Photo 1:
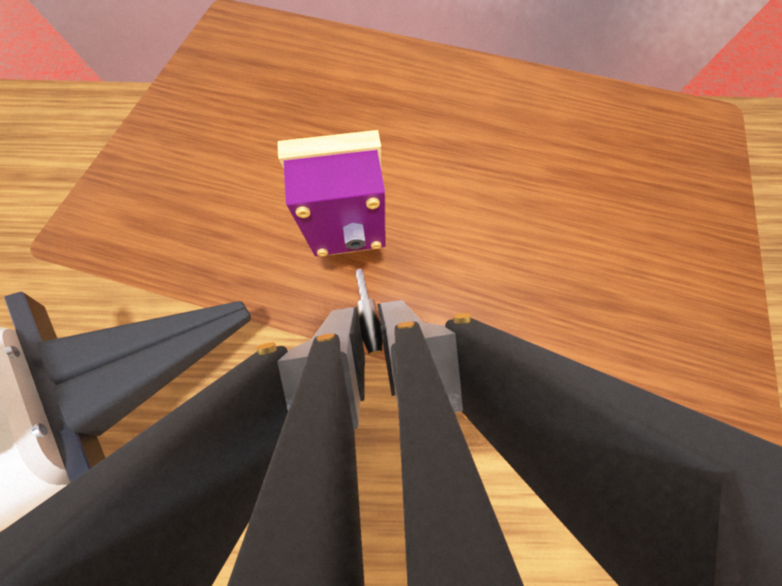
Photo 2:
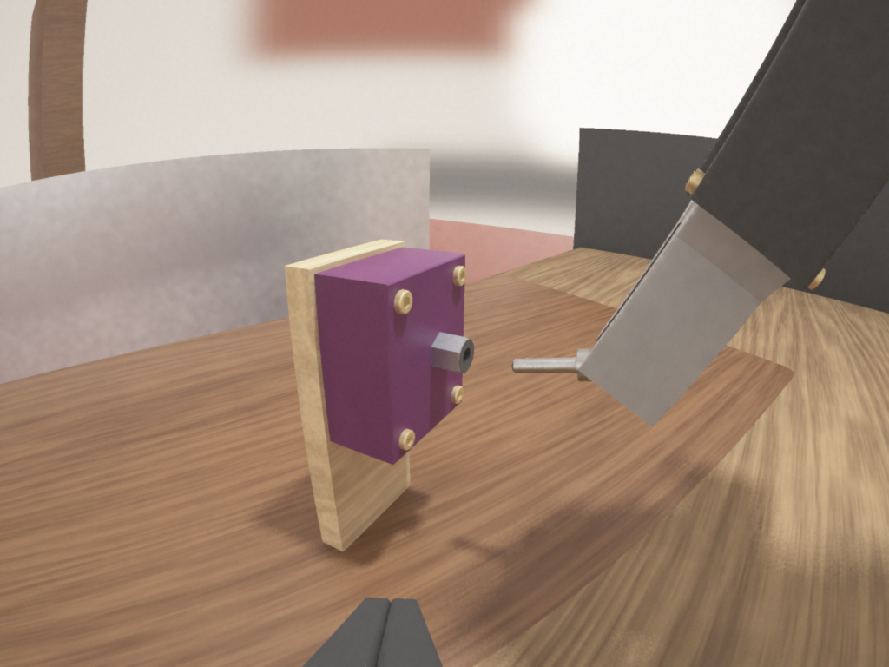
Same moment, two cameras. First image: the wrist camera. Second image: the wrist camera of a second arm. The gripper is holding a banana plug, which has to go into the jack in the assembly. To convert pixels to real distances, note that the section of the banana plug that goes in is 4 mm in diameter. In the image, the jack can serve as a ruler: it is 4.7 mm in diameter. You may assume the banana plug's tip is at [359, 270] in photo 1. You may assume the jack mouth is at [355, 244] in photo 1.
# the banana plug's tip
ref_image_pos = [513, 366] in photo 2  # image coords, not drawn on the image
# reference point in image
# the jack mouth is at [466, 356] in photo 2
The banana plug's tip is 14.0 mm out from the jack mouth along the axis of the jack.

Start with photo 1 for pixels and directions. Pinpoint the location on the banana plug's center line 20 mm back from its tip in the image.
[366, 307]

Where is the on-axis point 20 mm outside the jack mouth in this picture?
[360, 282]

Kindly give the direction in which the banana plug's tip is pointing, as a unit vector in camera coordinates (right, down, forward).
[-0.22, -0.85, 0.48]

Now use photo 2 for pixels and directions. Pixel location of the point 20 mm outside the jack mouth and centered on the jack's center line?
[534, 370]

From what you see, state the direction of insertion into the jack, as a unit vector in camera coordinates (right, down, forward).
[-0.88, -0.18, 0.44]

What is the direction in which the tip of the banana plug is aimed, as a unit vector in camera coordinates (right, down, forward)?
[-0.89, 0.03, 0.45]

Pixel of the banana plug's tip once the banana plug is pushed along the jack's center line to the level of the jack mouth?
[466, 356]

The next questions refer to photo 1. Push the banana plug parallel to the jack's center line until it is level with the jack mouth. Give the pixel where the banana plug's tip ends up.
[355, 244]

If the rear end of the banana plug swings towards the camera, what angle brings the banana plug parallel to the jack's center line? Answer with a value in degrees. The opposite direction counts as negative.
-11.6

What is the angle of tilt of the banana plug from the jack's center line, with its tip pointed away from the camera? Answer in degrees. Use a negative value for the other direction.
+11.6

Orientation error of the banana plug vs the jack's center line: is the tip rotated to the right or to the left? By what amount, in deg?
left, 3.0°

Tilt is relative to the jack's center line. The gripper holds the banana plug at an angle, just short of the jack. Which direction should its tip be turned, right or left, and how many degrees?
Right, 3.0 degrees

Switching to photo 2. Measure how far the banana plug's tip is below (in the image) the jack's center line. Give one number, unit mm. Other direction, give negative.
0
